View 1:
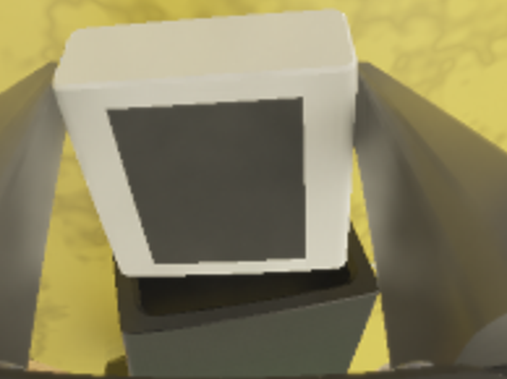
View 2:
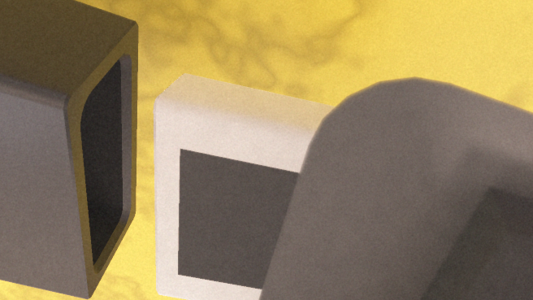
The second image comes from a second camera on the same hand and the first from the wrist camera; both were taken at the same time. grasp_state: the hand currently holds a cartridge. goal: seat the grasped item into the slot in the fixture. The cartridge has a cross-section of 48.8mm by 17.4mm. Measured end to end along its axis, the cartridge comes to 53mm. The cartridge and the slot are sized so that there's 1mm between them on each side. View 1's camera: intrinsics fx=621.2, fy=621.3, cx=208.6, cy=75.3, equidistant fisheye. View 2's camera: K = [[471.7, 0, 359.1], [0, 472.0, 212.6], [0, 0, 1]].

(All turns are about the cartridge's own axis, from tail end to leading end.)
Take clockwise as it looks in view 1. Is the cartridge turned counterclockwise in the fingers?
no
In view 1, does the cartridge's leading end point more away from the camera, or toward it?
away
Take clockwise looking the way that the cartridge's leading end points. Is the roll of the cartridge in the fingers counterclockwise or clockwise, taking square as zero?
clockwise
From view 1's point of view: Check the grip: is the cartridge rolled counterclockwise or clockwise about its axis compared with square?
clockwise
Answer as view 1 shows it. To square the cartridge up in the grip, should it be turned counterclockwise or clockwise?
counterclockwise
